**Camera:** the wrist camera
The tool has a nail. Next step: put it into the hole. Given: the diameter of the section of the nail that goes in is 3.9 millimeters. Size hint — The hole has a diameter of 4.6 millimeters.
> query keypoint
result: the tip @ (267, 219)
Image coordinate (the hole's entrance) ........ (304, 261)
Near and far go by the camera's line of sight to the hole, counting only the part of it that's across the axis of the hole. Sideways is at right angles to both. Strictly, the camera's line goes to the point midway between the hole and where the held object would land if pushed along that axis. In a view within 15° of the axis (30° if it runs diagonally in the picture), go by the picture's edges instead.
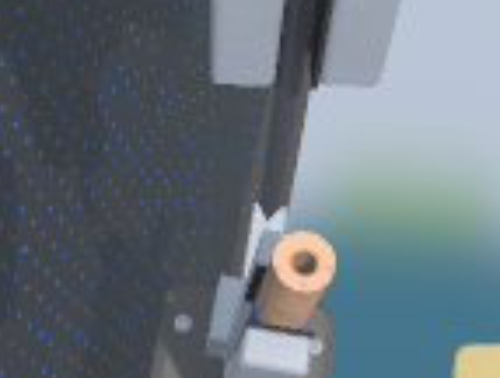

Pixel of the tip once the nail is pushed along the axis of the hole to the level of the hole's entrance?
(264, 228)
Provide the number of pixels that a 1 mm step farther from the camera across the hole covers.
5.3
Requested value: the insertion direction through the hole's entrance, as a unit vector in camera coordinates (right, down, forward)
[-0.06, 0.49, 0.87]
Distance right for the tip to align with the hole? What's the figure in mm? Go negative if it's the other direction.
8.6
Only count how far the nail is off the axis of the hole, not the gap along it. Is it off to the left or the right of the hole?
left
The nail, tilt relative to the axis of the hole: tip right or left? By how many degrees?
5.1 deg right
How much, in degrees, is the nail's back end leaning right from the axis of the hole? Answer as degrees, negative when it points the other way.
-5.1
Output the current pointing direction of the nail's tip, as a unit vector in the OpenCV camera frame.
[-0.01, 0.59, 0.80]
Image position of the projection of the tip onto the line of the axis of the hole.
(308, 252)
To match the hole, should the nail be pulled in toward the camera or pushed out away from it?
Pulled in
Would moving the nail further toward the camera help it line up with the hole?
Yes
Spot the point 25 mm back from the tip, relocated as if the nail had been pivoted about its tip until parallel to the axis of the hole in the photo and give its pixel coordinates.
(288, 155)
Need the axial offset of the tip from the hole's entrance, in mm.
4.3
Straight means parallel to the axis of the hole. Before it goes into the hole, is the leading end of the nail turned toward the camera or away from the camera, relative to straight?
toward
